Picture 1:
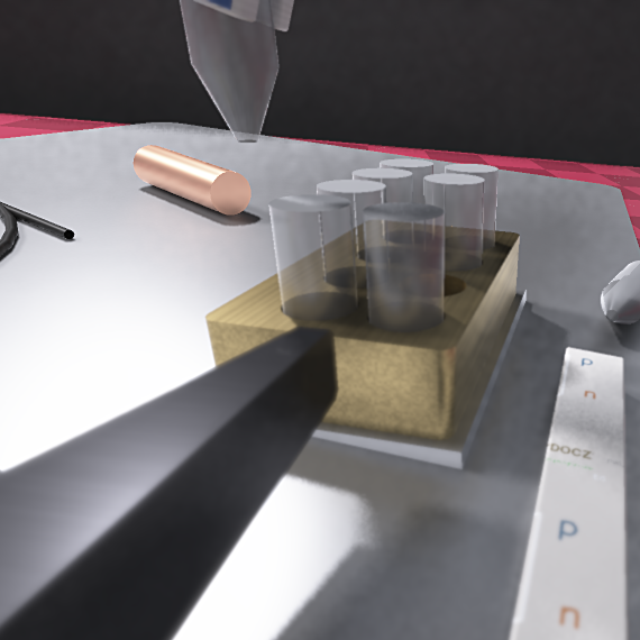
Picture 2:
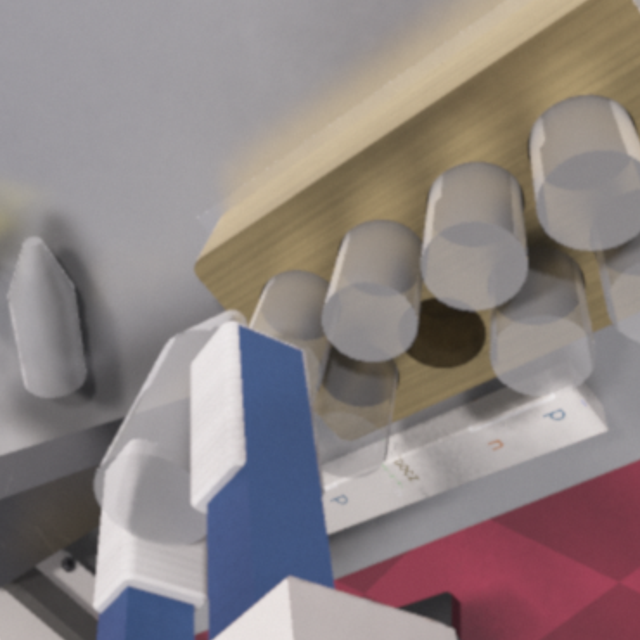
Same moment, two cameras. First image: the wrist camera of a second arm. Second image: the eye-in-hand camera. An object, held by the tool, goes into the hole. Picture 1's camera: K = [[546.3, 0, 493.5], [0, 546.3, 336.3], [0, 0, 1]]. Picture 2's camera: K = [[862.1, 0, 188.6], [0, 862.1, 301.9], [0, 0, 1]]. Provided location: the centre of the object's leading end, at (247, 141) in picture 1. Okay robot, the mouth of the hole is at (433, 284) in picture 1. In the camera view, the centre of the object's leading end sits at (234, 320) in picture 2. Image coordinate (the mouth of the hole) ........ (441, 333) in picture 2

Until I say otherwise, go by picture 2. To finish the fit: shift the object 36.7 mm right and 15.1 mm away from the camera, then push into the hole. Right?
Yes. It's already straight, so go ahead.
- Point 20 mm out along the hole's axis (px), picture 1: (432, 206)
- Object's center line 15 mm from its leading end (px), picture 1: (236, 63)
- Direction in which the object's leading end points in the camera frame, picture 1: [-0.05, 0.89, 0.46]
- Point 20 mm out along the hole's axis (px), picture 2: (437, 394)
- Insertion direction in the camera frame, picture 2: [0.28, -0.52, 0.81]
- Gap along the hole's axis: 33.5 mm
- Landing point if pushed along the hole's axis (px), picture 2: (273, 229)
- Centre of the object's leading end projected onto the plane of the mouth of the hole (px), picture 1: (268, 287)
